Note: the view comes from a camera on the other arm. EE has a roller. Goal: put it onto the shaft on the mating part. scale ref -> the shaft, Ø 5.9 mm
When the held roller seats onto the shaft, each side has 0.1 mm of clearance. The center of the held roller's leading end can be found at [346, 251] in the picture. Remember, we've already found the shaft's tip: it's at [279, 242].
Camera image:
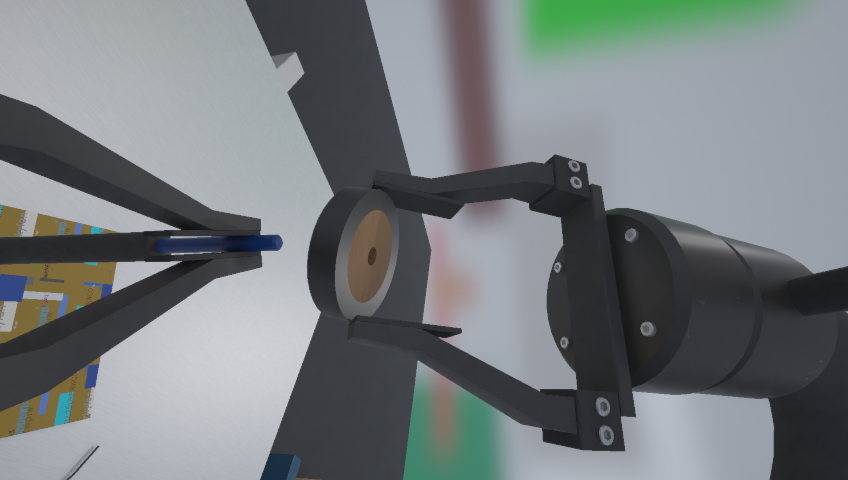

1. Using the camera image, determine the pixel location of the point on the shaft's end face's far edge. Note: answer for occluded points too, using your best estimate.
[282, 242]
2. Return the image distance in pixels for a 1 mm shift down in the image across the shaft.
2.8
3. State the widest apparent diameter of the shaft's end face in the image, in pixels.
12 px
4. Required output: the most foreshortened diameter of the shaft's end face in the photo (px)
7 px
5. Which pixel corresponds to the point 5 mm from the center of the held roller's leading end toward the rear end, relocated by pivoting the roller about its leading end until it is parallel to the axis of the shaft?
[360, 251]
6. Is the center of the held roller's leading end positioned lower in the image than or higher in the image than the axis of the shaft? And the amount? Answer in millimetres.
Lower, 4 mm
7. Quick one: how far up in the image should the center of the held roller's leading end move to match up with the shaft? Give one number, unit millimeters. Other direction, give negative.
+4
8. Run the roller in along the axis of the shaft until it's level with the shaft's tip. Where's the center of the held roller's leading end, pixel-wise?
[276, 253]
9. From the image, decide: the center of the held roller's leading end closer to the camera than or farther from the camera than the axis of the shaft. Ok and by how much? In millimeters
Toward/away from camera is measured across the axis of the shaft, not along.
Closer, 2 mm
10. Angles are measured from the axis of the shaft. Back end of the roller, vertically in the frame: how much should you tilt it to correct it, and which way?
10°, up
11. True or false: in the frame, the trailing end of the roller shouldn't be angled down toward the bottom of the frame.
True
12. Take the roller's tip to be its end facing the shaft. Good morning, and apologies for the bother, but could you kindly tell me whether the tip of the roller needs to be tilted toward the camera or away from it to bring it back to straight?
Toward
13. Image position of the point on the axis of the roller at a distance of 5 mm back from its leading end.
[359, 254]
